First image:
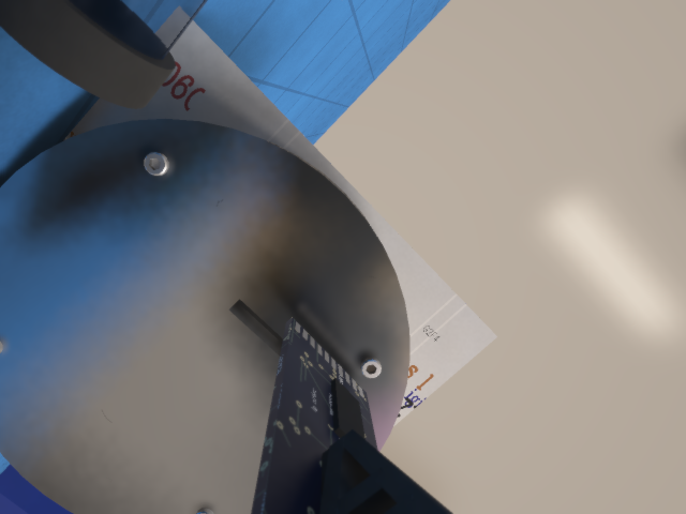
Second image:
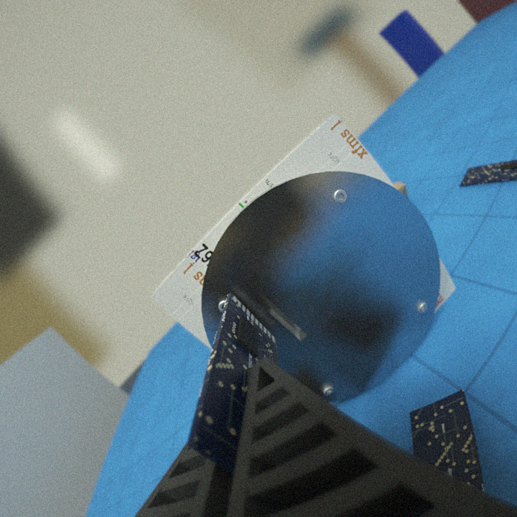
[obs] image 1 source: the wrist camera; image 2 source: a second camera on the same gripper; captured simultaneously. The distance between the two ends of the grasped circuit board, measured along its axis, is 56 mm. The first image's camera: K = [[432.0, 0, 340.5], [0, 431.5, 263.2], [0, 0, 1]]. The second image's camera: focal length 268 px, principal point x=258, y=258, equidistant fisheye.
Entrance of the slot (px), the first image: x=277, y=344
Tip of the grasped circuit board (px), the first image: x=327, y=358
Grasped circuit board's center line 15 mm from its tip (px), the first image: x=329, y=401
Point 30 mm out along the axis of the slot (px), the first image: x=247, y=435
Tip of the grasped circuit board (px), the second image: x=252, y=317
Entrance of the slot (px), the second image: x=282, y=318
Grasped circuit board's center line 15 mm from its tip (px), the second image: x=251, y=341
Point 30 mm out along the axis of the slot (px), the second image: x=298, y=375
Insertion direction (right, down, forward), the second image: [-0.05, -0.25, 0.97]
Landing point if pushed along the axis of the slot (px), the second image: x=252, y=314
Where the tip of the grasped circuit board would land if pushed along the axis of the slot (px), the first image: x=327, y=352
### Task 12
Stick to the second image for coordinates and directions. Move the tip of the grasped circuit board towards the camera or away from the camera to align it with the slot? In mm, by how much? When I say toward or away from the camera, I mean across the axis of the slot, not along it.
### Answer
3 mm away
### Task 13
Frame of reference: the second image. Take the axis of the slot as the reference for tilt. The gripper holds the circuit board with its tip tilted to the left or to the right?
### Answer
The tip is tilted to the right.
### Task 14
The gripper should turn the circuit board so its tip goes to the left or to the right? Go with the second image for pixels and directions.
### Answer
So the tip goes to the left.
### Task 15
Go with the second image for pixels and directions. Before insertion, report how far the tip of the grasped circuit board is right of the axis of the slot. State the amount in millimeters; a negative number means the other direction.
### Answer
-9
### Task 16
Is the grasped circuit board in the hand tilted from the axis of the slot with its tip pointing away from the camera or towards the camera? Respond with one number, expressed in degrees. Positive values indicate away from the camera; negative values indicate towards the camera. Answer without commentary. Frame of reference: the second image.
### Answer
3
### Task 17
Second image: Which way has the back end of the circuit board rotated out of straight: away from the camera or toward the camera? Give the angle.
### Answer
Toward the camera, 3°
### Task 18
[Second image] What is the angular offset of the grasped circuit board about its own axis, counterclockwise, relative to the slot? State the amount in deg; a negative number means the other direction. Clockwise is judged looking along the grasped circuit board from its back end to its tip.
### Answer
-4
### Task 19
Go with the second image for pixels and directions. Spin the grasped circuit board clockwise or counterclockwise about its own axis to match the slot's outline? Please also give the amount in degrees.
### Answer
4 degrees counterclockwise
